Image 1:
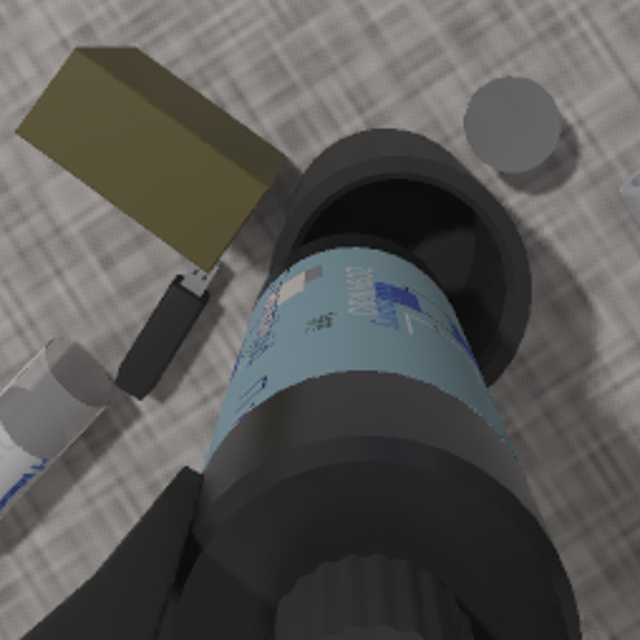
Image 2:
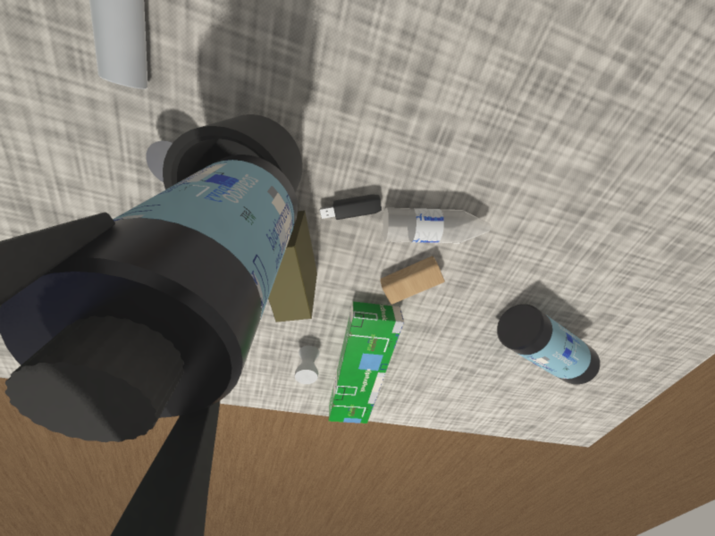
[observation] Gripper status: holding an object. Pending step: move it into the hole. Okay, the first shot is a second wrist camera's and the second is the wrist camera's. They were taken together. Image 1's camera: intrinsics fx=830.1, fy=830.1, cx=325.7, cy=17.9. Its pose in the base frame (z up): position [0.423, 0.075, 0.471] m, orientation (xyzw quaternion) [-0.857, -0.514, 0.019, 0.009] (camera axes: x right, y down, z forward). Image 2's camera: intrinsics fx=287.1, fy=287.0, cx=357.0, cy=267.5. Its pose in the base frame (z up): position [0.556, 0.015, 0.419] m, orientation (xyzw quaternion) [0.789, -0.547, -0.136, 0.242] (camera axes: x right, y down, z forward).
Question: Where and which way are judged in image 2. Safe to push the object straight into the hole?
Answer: No. Shift the object 15.0 mm to the left and 3.4 mm toward the top of the picture. Then slide it straight in.
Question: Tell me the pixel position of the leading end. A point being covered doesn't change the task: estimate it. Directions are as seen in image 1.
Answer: [352, 334]
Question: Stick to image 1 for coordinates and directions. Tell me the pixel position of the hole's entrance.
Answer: [399, 288]
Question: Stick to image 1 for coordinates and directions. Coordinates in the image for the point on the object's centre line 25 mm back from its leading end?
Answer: [354, 374]
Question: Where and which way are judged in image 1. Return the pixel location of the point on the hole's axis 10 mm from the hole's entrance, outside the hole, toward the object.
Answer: [402, 299]
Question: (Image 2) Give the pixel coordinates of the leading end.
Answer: [251, 202]
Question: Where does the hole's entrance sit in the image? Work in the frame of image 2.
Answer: [227, 192]
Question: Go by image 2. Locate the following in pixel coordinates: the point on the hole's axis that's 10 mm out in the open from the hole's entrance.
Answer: [221, 197]
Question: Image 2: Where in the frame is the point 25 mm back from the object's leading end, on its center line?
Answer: [237, 219]
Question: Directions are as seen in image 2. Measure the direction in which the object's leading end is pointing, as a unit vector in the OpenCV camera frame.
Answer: [-0.05, -0.52, 0.85]
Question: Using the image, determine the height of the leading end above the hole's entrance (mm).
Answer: 8.4 mm
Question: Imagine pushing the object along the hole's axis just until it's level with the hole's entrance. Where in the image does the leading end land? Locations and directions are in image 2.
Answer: [255, 197]
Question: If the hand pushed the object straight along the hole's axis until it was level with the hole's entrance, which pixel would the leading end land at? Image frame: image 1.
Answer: [352, 323]
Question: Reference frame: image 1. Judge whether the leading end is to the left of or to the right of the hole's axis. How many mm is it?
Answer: Left, 13.3 mm
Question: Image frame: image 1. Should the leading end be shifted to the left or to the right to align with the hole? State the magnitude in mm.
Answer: Right, 13.3 mm
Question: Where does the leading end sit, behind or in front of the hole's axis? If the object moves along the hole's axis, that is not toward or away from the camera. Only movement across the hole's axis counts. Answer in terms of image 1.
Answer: Behind
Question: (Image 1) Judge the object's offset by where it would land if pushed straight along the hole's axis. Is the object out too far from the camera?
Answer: Yes
